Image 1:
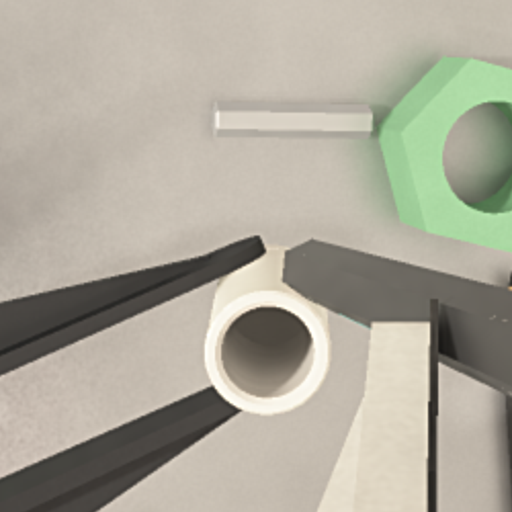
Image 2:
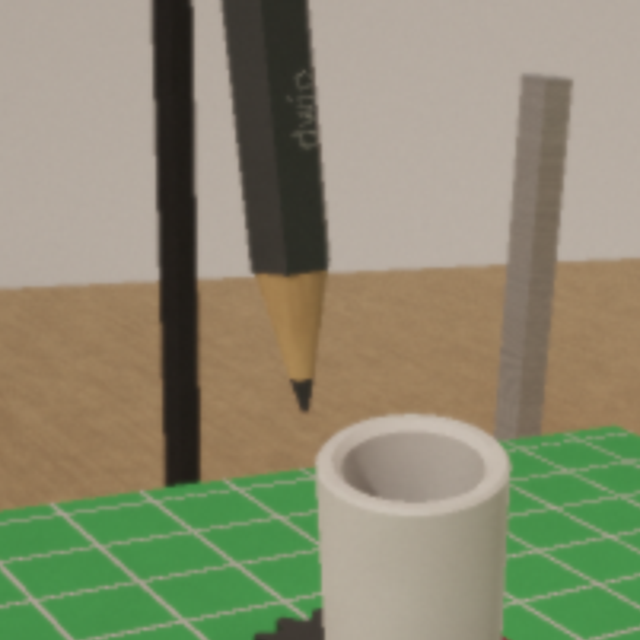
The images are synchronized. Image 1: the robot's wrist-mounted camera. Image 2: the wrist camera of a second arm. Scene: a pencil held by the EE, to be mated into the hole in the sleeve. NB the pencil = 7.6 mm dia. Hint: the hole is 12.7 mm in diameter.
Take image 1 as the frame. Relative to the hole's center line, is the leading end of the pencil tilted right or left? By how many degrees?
left, 8°
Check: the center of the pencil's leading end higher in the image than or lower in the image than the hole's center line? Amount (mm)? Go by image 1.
higher, 12.3 mm
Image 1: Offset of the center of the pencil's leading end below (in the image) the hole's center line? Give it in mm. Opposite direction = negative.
-12.3
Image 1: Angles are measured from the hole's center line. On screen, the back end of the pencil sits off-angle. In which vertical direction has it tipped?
Up
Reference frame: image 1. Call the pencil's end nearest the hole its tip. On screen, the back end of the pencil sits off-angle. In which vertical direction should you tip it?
Down
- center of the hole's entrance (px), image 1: (267, 353)
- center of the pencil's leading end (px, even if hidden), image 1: (293, 263)
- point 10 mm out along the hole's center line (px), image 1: (267, 371)
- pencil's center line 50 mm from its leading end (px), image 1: (362, 288)
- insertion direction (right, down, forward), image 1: [-0.08, -0.09, 0.99]
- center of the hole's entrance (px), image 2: (413, 459)
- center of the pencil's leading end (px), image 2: (305, 411)
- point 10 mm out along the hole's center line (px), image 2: (413, 354)
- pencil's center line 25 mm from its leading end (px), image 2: (277, 122)
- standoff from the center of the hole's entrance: 0.2 mm
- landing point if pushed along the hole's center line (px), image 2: (305, 413)
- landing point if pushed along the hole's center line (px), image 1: (293, 263)
